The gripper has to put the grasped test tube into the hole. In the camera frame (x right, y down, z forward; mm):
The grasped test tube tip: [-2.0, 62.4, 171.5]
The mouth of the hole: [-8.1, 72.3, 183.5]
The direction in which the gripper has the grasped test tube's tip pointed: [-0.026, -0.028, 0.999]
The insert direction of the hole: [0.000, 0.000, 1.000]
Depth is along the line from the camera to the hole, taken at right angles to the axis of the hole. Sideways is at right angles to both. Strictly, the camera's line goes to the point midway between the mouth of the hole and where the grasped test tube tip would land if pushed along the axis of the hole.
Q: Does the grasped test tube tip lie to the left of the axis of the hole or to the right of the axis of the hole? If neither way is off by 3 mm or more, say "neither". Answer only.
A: Right

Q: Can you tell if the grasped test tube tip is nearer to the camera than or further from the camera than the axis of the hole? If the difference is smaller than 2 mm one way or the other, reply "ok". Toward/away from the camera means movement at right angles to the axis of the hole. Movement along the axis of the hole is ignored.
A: Nearer

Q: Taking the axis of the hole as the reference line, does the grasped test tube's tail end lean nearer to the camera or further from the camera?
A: Further

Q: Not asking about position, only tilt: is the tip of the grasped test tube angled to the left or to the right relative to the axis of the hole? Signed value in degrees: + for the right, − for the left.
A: -2
